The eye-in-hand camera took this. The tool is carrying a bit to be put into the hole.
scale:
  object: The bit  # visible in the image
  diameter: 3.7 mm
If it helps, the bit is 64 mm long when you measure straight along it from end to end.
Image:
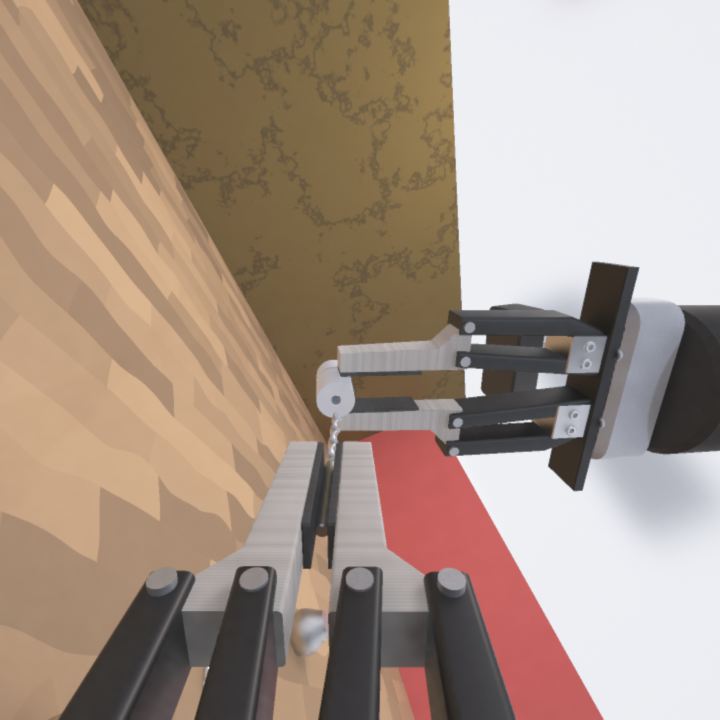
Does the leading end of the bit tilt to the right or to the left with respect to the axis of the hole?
right

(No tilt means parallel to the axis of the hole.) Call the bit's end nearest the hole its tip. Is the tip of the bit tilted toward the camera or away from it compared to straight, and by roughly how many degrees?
Away from the camera, 3°

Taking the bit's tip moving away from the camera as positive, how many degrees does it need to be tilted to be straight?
-3°

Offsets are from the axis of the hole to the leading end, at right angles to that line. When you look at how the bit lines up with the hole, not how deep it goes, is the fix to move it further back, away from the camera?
No

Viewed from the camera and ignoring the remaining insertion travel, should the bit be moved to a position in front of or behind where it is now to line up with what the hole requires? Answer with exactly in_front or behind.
in_front

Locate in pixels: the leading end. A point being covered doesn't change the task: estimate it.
(337, 416)

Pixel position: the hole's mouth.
(335, 400)

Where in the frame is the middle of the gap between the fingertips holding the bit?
(330, 459)

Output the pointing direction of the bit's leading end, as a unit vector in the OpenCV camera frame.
[0.00, -0.29, 0.96]

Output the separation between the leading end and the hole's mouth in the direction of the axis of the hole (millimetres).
11.4 mm

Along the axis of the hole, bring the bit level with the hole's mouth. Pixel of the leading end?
(335, 403)

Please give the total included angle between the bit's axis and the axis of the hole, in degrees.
6 degrees
